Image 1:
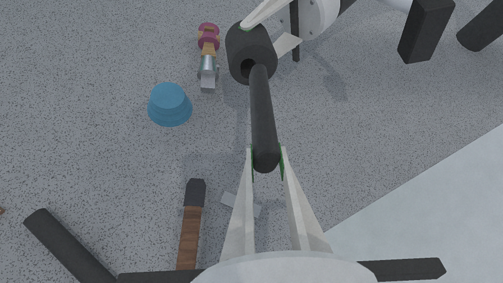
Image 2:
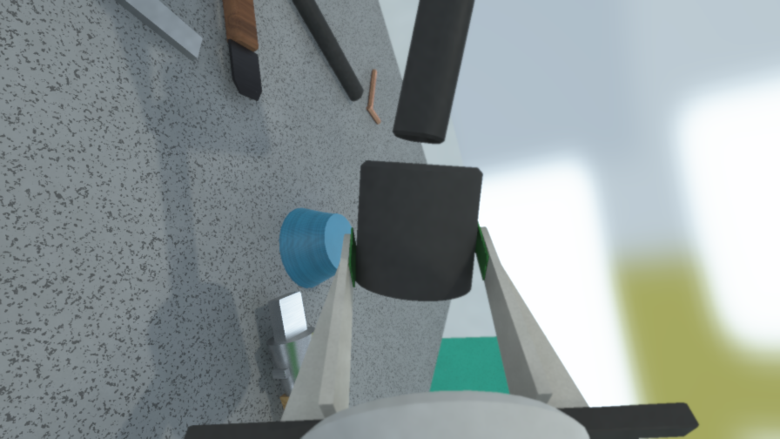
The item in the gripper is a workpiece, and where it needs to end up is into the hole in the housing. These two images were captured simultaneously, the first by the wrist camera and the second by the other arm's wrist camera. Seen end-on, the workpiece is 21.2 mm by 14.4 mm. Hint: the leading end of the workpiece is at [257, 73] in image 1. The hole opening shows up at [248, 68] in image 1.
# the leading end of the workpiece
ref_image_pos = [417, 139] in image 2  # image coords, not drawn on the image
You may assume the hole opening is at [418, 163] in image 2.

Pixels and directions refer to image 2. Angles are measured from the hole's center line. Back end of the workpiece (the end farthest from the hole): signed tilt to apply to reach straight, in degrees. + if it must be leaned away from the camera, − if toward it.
-6°
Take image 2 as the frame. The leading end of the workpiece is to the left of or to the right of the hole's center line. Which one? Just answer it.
left
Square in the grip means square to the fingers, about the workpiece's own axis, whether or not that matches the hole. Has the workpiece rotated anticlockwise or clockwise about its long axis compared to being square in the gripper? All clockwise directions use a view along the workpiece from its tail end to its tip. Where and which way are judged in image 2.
clockwise
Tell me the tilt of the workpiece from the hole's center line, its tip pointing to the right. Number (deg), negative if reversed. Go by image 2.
-8
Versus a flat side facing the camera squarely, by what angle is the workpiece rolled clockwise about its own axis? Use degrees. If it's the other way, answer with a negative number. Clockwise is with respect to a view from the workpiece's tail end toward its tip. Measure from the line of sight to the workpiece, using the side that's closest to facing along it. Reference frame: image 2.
28
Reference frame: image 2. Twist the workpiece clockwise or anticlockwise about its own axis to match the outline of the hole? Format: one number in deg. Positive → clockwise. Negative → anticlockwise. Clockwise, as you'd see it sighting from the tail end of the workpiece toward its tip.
-20
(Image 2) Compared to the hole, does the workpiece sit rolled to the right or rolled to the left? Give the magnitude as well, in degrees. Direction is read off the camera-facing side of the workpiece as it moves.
20° left
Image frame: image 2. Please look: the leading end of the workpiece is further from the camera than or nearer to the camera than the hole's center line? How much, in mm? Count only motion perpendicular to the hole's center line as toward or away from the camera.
7.2 mm nearer
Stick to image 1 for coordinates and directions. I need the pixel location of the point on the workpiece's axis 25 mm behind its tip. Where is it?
[259, 87]
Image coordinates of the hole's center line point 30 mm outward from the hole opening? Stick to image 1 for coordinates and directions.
[253, 88]
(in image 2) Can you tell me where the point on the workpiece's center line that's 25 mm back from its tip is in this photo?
[431, 74]
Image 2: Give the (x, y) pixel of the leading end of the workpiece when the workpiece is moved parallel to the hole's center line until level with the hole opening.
[415, 163]
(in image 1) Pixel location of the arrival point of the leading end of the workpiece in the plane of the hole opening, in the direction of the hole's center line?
[256, 68]
